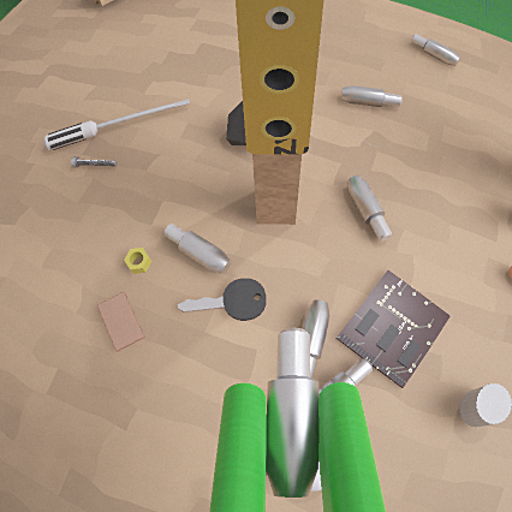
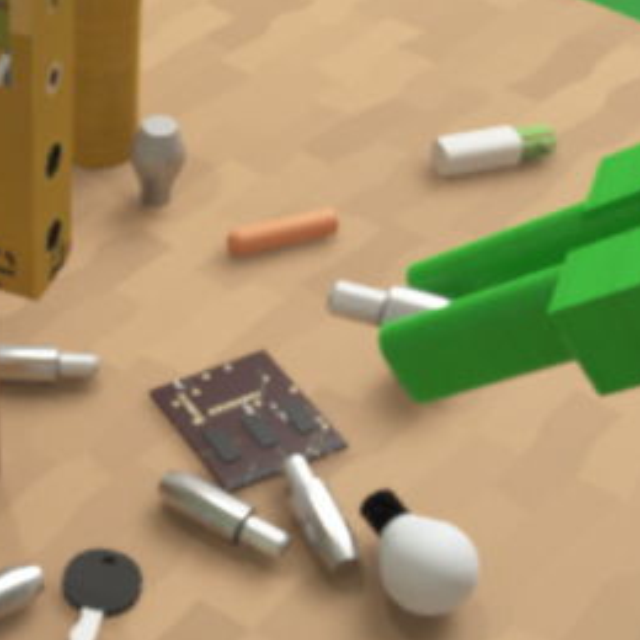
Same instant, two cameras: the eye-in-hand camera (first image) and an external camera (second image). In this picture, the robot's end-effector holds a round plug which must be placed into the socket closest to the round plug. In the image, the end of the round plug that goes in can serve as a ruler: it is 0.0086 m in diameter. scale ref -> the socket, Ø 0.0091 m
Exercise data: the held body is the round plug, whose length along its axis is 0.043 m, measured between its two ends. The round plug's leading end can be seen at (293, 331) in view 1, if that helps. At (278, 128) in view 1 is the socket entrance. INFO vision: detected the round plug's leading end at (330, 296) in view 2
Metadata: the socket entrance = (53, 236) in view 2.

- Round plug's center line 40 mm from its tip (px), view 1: (291, 484)
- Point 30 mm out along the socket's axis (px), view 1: (278, 202)
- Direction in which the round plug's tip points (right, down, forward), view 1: [0.03, -0.91, 0.41]
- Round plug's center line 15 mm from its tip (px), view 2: (392, 312)
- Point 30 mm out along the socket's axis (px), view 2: (164, 267)
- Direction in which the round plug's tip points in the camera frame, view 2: [-0.89, -0.30, 0.34]
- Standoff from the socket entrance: 70 mm
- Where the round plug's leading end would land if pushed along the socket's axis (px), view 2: (60, 221)
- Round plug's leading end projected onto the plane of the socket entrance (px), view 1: (291, 125)
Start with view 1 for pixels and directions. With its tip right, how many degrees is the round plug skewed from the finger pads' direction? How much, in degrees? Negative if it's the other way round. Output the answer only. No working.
1
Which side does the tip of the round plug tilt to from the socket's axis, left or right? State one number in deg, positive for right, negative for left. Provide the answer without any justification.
1
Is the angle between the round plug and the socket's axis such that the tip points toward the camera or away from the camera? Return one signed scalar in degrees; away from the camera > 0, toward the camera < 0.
2
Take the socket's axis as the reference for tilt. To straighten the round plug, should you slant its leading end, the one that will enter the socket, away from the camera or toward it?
toward
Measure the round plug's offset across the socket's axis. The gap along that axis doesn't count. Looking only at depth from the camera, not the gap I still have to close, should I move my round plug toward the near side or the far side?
Toward the far side.
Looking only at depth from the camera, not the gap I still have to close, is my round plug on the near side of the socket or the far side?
It's on the near side.
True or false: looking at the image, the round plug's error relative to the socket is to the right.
True
